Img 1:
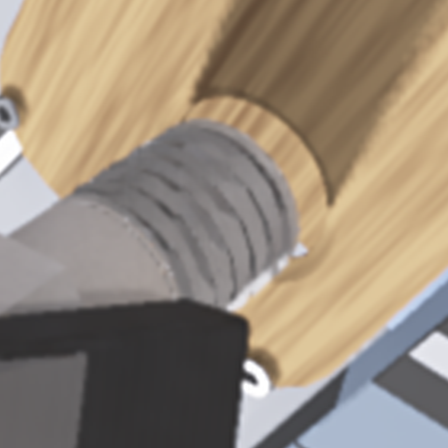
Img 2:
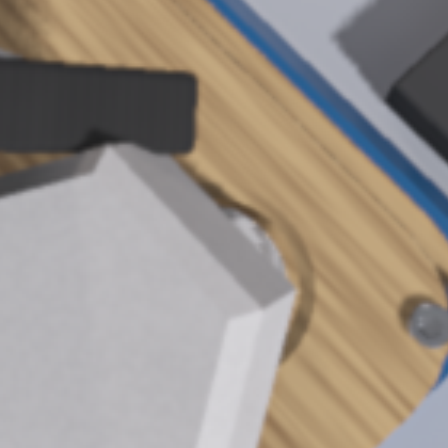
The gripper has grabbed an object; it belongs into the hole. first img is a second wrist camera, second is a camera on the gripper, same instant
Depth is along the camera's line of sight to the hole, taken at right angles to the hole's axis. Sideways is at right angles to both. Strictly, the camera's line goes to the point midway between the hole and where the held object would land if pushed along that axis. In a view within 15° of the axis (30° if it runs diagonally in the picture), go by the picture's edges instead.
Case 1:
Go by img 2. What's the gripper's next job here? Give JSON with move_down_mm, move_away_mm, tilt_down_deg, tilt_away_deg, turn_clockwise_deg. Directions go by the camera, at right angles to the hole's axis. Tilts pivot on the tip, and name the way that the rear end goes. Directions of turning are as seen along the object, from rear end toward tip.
{"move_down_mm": 0.0, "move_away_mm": 0.0, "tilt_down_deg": 0, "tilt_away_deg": 0, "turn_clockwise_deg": 0}
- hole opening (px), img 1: (240, 185)
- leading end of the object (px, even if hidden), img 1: (226, 195)
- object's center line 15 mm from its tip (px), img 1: (140, 259)
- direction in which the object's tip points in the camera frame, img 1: [0.72, -0.37, 0.59]
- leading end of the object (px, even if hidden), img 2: (208, 285)
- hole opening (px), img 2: (213, 283)
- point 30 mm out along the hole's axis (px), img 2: (138, 317)
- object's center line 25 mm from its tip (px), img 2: (144, 315)
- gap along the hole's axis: 2.6 mm
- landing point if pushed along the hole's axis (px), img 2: (213, 283)
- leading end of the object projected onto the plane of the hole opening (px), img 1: (240, 185)
